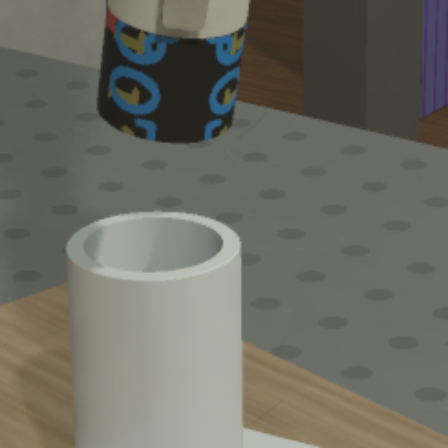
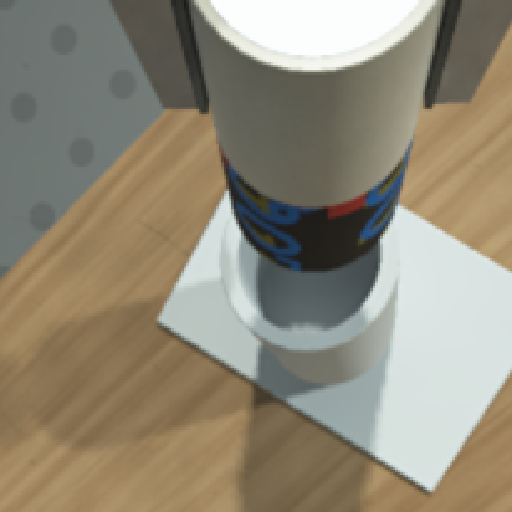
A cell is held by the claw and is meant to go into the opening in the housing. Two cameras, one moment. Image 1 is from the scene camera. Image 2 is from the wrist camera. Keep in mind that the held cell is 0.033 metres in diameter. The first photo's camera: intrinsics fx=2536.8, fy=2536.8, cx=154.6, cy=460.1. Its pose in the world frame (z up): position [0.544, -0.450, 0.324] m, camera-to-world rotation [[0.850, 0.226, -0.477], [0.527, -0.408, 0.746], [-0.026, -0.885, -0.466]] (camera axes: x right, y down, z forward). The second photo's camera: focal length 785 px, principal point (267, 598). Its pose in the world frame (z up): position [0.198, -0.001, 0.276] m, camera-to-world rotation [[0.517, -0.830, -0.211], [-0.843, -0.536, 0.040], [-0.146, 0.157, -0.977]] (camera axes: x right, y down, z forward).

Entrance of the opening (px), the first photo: (153, 244)
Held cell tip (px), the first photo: (164, 113)
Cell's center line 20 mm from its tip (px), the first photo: (174, 36)
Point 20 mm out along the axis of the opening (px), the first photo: (151, 168)
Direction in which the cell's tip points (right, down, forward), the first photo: [-0.11, 0.83, 0.54]
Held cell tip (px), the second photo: (314, 187)
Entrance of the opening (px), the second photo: (308, 257)
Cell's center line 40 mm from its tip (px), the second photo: (315, 48)
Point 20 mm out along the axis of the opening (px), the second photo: (299, 233)
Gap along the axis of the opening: 36 mm
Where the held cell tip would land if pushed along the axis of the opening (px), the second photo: (327, 240)
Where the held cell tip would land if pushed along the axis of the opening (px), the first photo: (168, 250)
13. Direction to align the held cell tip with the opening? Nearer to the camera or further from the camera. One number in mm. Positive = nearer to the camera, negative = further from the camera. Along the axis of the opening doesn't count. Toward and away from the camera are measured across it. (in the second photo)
+2
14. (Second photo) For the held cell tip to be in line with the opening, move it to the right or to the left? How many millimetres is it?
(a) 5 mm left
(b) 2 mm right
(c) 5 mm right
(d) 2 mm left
a
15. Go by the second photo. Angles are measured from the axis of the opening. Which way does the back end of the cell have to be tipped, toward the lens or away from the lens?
Toward the lens
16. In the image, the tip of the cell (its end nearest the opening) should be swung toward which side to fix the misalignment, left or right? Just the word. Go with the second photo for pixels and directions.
right
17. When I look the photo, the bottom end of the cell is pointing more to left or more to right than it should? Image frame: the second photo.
left
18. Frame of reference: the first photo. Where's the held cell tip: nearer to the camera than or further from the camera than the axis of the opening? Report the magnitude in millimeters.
Nearer, 5 mm
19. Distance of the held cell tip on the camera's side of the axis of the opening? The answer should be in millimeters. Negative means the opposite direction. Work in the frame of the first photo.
+5
